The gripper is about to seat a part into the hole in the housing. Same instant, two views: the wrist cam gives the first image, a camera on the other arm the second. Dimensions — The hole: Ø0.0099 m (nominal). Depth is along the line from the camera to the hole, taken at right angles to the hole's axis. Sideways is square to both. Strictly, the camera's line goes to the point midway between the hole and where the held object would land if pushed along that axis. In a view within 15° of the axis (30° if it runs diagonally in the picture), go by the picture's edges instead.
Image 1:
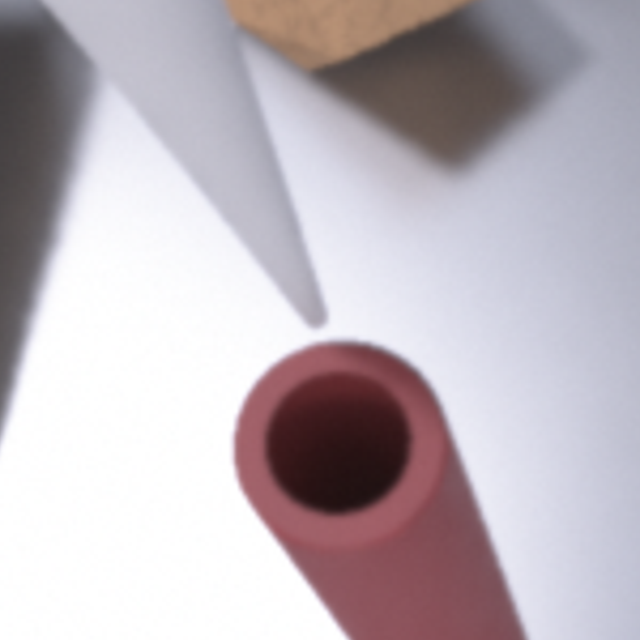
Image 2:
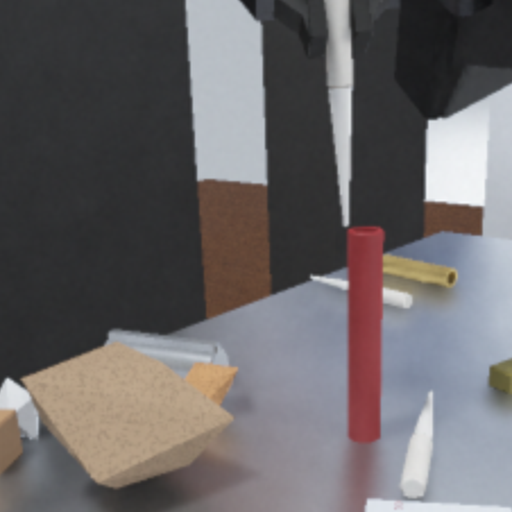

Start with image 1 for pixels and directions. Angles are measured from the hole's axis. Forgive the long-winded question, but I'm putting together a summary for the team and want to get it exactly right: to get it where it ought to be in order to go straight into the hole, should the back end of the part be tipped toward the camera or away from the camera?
Toward
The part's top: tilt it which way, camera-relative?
Toward the camera.
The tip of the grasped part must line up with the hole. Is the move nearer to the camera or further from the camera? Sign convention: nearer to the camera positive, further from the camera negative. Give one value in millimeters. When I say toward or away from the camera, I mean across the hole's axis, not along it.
8.0
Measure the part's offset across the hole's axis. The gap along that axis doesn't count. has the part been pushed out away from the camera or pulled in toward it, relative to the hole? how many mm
pushed out away from the camera, 8.0 mm
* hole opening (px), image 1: x=338, y=443
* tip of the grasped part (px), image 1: x=316, y=317
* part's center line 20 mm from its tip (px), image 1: x=251, y=196
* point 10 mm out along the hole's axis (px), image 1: x=313, y=397
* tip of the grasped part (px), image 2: x=346, y=226
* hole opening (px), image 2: x=365, y=230
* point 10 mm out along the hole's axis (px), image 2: x=365, y=205
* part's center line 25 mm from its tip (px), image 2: x=343, y=165
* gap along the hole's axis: 1.2 mm
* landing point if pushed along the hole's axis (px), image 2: x=346, y=229
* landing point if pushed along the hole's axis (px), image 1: x=319, y=323
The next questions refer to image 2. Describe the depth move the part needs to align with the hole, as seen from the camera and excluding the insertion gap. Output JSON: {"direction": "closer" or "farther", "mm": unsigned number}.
{"direction": "closer", "mm": 2.6}
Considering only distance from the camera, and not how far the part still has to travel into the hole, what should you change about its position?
Move it closer to the camera
